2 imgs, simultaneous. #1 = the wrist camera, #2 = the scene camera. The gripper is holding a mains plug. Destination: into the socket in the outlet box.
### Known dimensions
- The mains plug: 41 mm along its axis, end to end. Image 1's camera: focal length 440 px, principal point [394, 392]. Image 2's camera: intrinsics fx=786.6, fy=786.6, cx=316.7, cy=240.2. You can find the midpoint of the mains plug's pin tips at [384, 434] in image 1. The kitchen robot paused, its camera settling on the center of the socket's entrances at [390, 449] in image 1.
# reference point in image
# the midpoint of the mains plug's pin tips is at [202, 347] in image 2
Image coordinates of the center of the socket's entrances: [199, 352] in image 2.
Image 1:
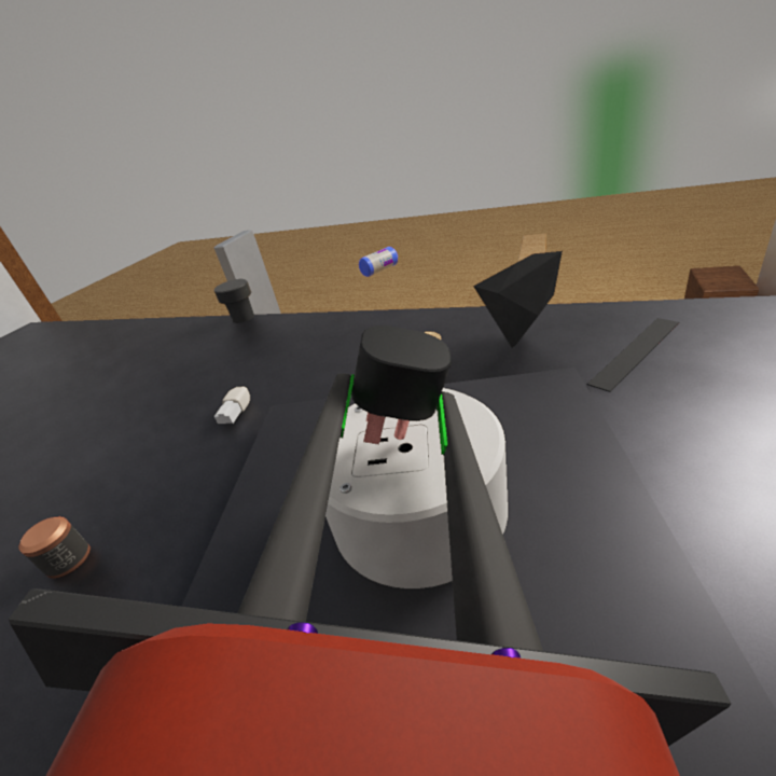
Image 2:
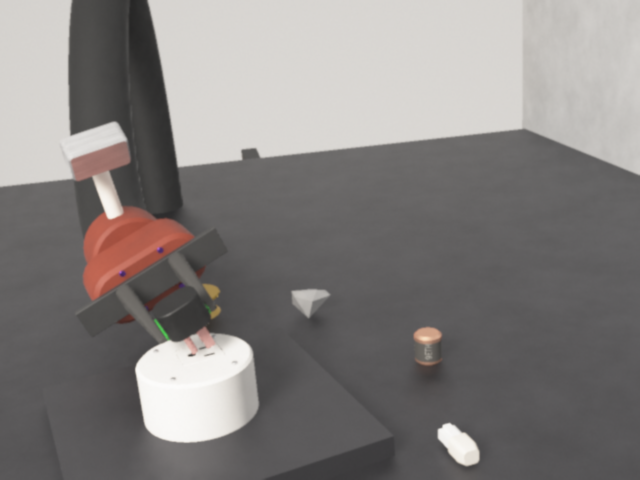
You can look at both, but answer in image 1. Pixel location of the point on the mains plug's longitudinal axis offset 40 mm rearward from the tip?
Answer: [406, 348]

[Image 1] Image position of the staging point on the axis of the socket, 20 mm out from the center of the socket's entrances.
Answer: [381, 409]

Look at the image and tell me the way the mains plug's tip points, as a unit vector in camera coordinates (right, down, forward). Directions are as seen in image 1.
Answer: [-0.20, 0.80, 0.56]

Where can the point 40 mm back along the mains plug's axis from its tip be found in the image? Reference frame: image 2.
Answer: [174, 302]

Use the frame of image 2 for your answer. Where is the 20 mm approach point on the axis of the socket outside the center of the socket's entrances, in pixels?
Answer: [196, 326]

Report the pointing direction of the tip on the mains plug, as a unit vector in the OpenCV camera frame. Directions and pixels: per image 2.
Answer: [0.40, 0.81, 0.43]

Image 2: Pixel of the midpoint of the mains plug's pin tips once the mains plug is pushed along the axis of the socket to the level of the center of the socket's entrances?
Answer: [203, 354]

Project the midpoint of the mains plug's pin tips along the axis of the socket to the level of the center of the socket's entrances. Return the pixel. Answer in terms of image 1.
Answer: [387, 444]

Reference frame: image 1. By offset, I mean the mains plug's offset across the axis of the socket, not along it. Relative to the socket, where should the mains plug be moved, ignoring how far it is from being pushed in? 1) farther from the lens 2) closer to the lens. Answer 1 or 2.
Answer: 2

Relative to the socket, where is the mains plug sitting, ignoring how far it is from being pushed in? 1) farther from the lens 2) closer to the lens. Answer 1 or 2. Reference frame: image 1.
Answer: 1

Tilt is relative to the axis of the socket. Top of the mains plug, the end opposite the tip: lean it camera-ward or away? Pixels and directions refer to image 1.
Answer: Away

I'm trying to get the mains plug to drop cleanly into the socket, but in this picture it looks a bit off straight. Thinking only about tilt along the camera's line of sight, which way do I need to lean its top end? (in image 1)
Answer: Away from the camera

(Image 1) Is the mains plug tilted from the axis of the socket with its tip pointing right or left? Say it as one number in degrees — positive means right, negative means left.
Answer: -21

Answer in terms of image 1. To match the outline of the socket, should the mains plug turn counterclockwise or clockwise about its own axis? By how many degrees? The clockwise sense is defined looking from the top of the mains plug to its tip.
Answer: Clockwise, 1°
